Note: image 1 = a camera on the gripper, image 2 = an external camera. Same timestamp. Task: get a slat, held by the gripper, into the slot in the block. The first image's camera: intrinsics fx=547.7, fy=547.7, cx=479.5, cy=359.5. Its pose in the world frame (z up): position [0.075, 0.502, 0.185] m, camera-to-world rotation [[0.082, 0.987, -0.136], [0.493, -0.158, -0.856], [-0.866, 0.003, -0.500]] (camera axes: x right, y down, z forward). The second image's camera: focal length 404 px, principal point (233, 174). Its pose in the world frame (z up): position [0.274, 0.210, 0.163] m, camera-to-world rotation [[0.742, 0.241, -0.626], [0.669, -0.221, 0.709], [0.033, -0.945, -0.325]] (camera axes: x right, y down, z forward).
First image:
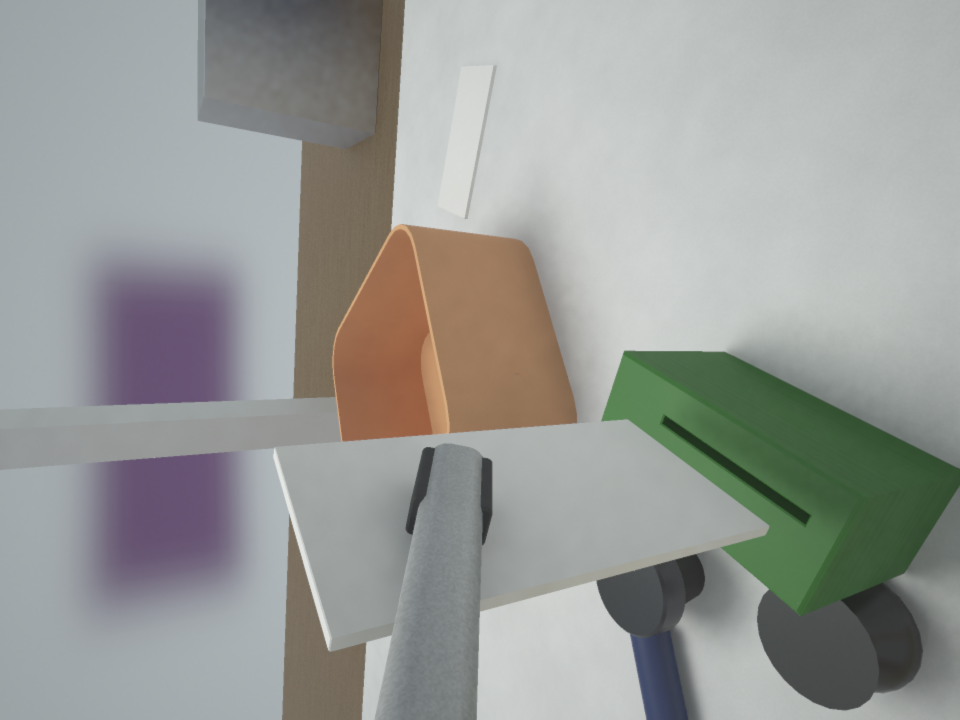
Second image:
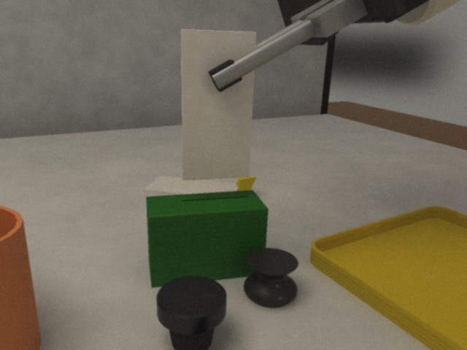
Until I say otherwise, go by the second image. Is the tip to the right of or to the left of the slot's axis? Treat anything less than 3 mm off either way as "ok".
ok

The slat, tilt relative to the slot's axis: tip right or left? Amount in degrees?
0°

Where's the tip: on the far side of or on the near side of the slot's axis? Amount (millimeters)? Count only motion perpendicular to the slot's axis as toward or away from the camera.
0.0 mm

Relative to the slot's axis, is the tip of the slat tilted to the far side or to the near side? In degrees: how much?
0°
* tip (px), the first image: (688, 469)
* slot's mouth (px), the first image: (725, 463)
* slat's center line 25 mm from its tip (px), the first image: (616, 480)
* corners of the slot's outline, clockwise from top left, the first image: (664, 415), (809, 515), (804, 525), (661, 423)
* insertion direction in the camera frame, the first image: [0.87, 0.00, 0.50]
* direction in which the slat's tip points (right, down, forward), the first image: [0.87, 0.00, 0.50]
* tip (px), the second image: (216, 178)
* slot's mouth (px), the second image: (215, 198)
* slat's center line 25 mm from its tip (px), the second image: (217, 143)
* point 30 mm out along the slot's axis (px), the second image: (216, 157)
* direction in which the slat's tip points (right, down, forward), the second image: [-0.03, 0.95, 0.33]
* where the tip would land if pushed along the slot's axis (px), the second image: (216, 198)
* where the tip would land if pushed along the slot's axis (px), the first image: (725, 463)
